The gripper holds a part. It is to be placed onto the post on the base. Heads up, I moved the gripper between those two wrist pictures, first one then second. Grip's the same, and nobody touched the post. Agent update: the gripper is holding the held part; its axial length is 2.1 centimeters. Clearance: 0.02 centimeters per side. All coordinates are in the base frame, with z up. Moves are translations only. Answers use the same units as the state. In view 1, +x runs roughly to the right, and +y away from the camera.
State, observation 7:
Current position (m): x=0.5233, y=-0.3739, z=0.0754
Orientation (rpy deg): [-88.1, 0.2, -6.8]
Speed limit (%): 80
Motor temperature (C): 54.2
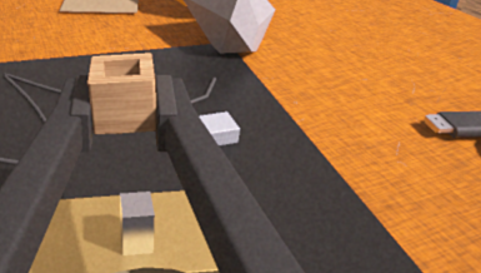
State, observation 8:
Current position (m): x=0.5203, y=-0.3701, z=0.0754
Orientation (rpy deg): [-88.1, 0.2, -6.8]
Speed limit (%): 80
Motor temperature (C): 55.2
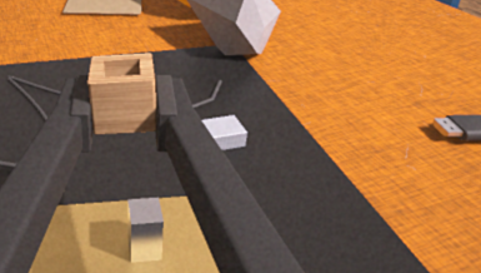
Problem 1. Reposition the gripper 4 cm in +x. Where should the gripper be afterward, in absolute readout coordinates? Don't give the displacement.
x=0.5603, y=-0.3701, z=0.0754

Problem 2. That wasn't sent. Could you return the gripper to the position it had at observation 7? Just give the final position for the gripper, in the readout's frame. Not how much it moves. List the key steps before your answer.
Now at x=0.5203, y=-0.3701, z=0.0754
Move by x=0.0030, y=-0.0038, z=0.0000
x: 0.5203 + 0.0030 = 0.5233
y: -0.3701 - 0.0038 = -0.3739
z: 0.0754 + 0.0000 = 0.0754
So: x=0.5233, y=-0.3739, z=0.0754

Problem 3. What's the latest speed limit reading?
80%
